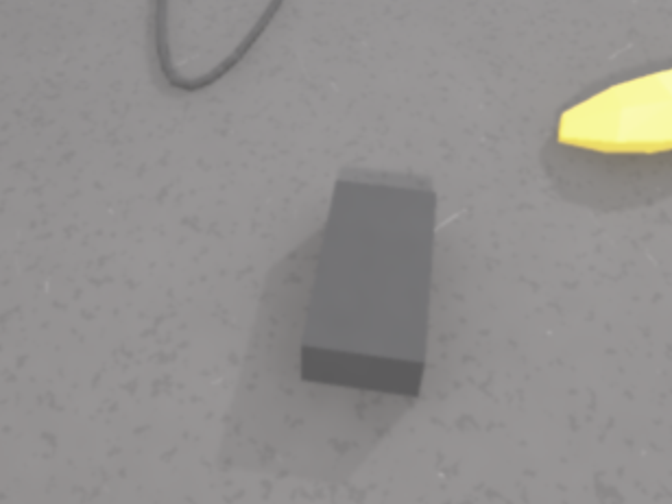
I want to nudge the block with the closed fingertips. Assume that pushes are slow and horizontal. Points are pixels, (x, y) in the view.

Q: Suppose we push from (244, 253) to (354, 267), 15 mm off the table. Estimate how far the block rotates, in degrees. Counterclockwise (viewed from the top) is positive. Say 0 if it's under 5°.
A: 0
